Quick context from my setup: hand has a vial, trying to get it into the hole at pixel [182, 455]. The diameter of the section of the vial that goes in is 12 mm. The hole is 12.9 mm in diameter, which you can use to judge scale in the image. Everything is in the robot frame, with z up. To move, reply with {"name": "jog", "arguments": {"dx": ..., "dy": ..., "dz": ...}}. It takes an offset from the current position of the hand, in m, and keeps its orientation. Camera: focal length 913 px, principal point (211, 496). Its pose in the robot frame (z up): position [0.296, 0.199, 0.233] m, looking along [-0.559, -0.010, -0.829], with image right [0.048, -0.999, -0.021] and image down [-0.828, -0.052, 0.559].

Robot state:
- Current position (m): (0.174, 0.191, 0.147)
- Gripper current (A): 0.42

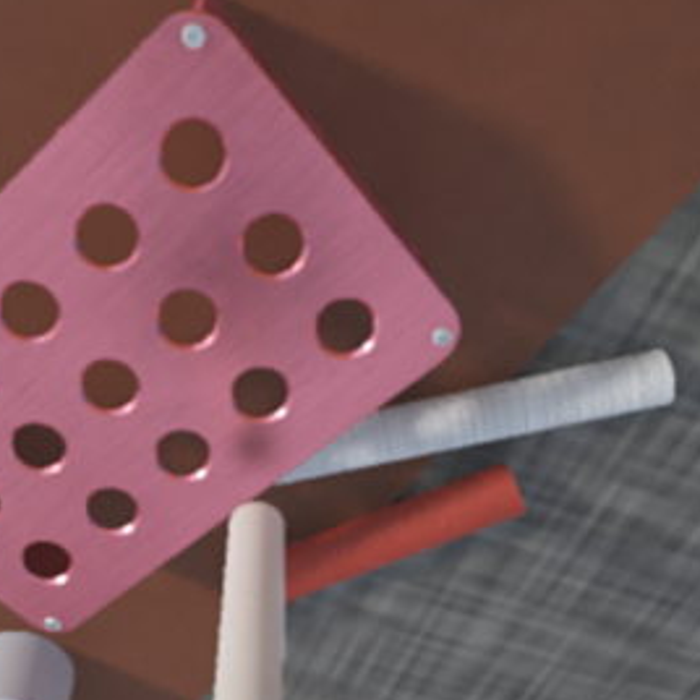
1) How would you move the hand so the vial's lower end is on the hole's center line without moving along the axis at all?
{"name": "jog", "arguments": {"dx": 0.006, "dy": 0.018, "dz": 0.000}}
